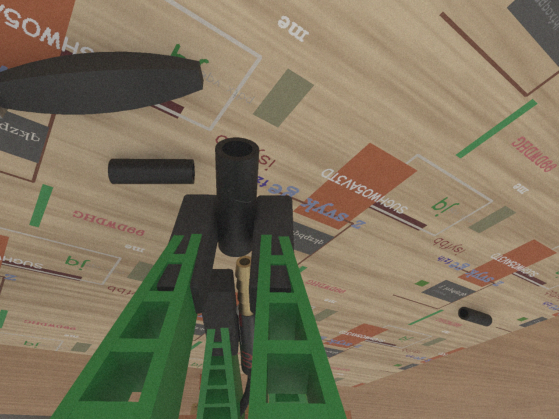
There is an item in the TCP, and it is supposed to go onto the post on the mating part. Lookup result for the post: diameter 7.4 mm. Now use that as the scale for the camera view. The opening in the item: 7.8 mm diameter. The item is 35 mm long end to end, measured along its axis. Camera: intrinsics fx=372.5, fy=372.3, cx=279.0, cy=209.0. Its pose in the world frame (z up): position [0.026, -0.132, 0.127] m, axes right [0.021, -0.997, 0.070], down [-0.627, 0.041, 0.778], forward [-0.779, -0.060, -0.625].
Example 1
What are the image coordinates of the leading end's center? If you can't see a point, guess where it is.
(236, 244)
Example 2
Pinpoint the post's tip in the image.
(244, 261)
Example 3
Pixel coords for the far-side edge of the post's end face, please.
(244, 255)
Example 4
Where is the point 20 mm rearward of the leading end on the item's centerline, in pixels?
(236, 195)
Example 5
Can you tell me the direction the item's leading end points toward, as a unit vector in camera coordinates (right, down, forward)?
[-0.08, 0.76, 0.65]
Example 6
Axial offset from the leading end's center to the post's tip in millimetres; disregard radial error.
9.1 mm
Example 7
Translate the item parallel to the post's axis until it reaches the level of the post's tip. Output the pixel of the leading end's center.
(237, 265)
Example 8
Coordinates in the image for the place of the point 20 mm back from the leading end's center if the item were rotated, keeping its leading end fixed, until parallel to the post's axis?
(231, 191)
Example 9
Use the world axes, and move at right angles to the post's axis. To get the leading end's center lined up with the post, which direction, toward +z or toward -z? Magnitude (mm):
-z, 1.5 mm
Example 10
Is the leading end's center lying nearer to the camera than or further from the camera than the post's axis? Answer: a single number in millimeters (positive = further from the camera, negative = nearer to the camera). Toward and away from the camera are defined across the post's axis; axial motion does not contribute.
-1.4
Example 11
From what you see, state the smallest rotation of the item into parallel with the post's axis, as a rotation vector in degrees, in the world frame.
[1, 5, 4]
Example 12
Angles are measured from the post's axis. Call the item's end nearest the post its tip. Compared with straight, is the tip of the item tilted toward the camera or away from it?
The tip is tilted 5° away from the camera.
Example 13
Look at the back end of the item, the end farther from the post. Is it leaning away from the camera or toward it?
Toward it
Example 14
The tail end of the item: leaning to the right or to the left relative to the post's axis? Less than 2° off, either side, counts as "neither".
Right
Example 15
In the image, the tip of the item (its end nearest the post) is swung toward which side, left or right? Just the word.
left
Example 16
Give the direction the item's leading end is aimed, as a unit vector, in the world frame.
[-0.98, 0.08, 0.18]
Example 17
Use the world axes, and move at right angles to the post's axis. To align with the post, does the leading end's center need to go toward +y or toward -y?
-y
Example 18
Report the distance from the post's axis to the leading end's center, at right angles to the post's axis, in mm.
2.8 mm
